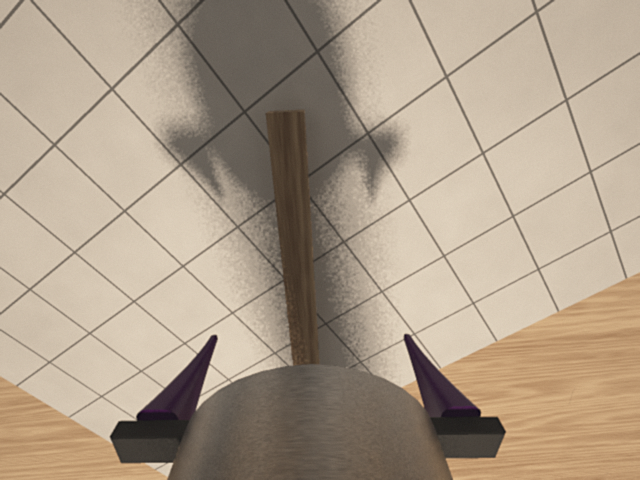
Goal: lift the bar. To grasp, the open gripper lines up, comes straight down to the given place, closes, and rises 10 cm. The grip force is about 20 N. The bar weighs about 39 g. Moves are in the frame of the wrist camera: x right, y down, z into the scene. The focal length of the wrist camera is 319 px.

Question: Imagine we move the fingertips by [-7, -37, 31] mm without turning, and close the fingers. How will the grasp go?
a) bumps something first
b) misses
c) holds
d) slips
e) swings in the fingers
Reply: b

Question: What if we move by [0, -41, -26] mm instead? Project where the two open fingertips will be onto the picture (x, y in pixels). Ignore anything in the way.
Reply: [195, 247] and [421, 248]

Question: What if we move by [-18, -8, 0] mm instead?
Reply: [178, 320] and [365, 319]

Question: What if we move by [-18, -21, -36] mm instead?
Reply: [130, 308] and [378, 307]

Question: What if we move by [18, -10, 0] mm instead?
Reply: [256, 314] and [442, 314]

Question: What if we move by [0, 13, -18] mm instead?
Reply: [203, 382] and [415, 380]

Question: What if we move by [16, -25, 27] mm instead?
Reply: [262, 275] and [419, 275]

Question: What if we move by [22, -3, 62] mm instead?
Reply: [282, 303] and [413, 303]
